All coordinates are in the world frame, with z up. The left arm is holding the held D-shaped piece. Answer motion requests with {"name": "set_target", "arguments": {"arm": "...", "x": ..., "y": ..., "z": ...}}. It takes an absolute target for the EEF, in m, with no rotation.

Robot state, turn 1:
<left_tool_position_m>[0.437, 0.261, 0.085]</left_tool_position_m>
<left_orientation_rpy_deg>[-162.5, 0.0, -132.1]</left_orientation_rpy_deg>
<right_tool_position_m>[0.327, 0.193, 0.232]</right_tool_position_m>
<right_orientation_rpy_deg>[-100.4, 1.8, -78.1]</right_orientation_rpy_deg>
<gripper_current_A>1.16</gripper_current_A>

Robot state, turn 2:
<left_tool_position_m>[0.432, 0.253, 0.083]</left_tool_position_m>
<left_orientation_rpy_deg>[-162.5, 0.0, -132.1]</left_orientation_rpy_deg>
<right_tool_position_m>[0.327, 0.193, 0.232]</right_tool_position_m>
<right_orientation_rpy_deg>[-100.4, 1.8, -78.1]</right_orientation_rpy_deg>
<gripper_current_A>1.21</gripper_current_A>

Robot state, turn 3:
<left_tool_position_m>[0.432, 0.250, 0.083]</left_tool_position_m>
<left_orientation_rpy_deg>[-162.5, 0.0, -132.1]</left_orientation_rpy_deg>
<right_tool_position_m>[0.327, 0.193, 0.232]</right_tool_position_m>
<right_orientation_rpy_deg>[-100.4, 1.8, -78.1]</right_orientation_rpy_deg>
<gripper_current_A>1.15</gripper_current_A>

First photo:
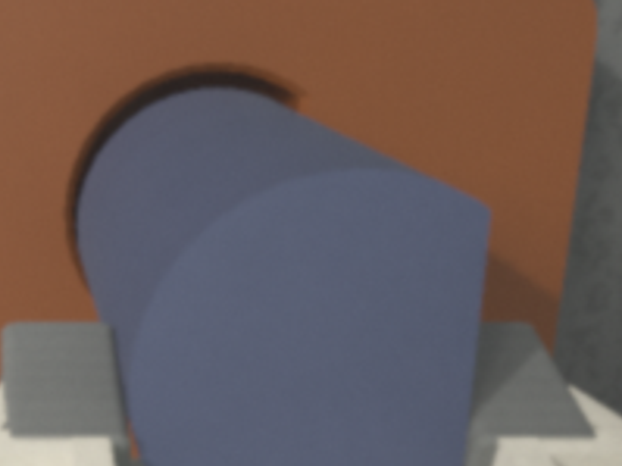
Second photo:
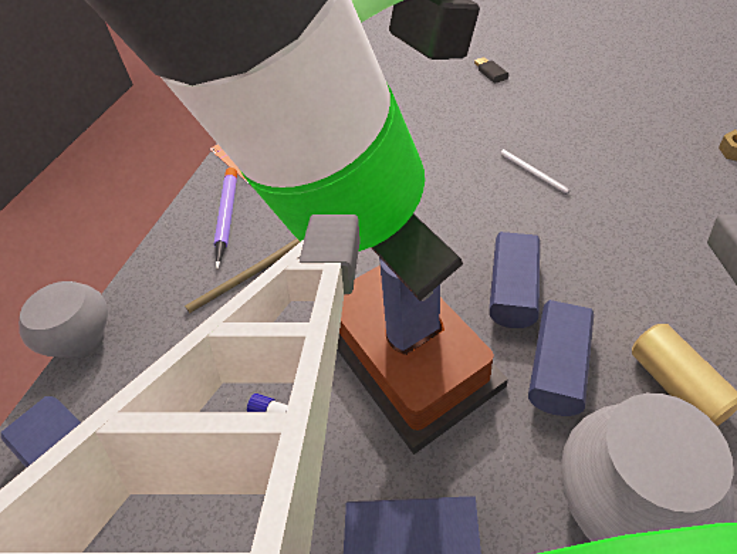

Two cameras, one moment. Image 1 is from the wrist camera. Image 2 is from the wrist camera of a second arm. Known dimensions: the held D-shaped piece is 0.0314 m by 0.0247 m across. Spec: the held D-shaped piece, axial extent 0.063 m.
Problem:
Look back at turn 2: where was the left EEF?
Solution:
[0.432, 0.253, 0.083]

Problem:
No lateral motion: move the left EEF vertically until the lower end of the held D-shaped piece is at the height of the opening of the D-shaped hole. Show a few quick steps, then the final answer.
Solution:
Now at [0.432, 0.250, 0.083]
Move by [0.000, 0.000, -0.002]
x: 0.432 + 0.000 = 0.432
y: 0.250 + 0.000 = 0.250
z: 0.083 - 0.002 = 0.081
Final answer: {"name": "set_target", "arguments": {"arm": "left", "x": 0.432, "y": 0.250, "z": 0.081}}

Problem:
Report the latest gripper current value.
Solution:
1.15 A
